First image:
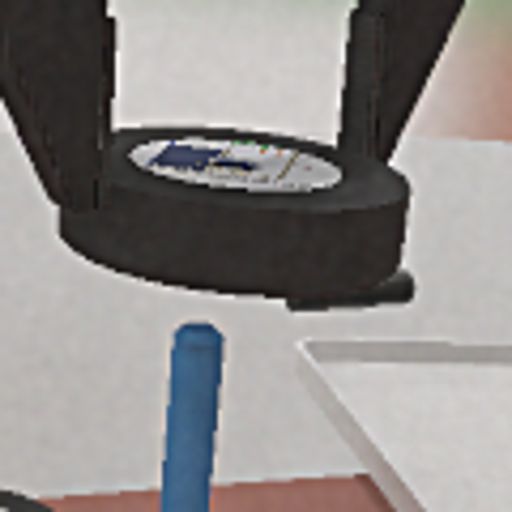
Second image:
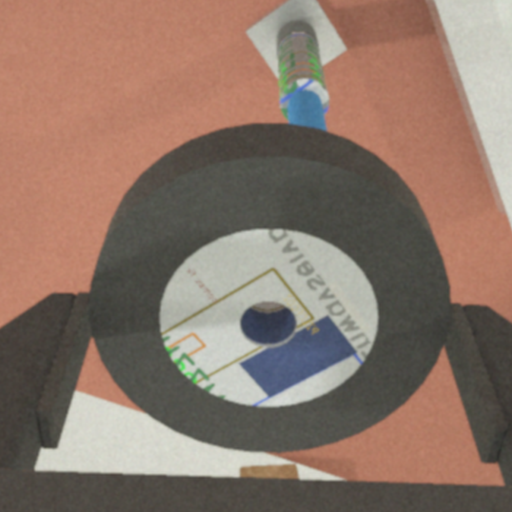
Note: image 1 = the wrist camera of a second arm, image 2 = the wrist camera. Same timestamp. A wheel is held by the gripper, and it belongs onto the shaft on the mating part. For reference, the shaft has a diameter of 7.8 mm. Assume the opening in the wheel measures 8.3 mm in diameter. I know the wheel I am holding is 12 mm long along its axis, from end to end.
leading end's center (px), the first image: (229, 242)
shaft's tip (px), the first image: (199, 327)
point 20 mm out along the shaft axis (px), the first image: (209, 196)
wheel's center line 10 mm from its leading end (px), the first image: (235, 178)
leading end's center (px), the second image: (267, 278)
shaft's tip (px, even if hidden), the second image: (320, 224)
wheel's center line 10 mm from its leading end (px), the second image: (268, 315)
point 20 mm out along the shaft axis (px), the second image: (328, 292)
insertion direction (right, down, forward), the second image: [0.03, -0.58, 0.81]
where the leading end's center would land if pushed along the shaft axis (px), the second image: (267, 243)
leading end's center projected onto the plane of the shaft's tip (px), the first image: (223, 310)
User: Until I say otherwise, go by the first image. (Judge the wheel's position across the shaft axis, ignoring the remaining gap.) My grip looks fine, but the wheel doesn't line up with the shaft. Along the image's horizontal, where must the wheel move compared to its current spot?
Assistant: To the left of it.
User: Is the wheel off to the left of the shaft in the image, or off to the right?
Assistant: It's off to the right.
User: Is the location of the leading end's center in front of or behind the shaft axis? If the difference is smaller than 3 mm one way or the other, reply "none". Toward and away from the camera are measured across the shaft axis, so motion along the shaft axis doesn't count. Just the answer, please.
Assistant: behind
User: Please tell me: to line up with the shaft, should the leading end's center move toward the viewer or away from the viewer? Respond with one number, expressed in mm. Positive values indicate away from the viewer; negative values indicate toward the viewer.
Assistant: -8.8
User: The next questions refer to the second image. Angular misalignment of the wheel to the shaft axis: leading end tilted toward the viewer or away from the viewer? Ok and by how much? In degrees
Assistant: 1 degree away
